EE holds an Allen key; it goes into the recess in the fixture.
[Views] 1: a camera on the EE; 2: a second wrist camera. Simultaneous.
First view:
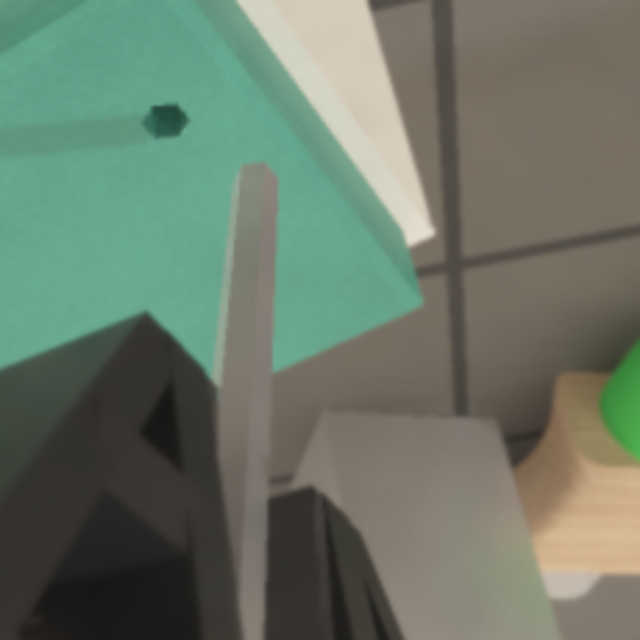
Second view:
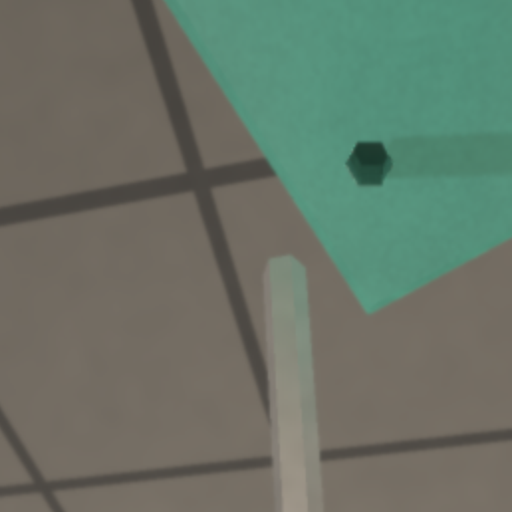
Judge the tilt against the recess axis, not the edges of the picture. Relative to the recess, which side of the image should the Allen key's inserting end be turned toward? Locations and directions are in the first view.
Left
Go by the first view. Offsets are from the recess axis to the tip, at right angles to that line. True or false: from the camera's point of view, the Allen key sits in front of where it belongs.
True
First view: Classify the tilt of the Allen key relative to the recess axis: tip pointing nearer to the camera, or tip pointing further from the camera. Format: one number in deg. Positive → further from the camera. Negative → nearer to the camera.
+17
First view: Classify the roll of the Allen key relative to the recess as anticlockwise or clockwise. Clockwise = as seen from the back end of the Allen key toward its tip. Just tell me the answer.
anticlockwise
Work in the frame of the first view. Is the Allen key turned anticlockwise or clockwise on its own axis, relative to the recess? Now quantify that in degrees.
anticlockwise, 6 degrees
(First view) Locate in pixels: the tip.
(255, 180)
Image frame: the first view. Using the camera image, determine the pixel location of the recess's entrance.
(166, 122)
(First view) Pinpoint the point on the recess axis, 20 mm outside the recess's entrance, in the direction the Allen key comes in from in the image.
(181, 281)
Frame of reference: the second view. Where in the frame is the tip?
(283, 269)
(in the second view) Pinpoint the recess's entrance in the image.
(369, 164)
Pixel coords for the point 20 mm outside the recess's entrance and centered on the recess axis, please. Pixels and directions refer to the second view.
(355, 278)
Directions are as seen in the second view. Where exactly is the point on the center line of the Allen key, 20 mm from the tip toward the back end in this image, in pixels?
(296, 462)
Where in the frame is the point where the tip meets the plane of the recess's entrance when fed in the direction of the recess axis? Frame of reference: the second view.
(299, 202)
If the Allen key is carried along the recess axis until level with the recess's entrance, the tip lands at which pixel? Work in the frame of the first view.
(240, 86)
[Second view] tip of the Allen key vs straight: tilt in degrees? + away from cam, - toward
-14°
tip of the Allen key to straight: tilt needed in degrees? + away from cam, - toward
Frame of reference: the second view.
+14°
